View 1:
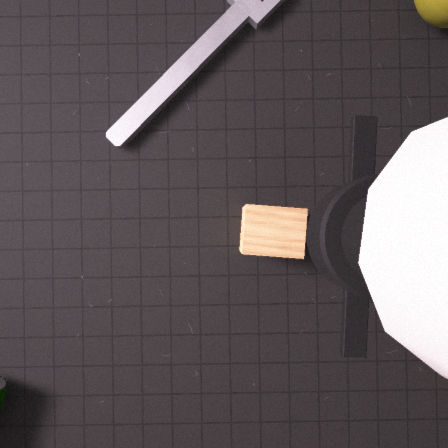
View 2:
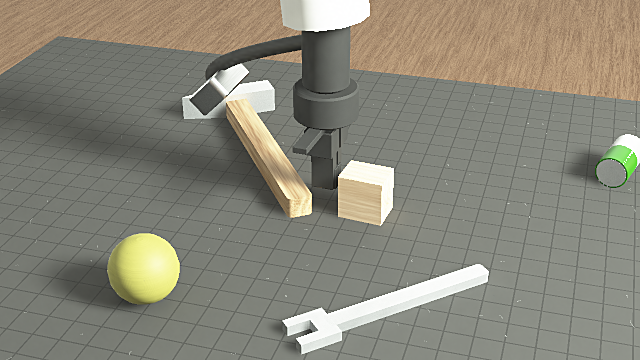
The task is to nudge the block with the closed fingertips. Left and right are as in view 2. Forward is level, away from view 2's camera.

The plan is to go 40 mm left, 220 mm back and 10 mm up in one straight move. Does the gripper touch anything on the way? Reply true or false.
false
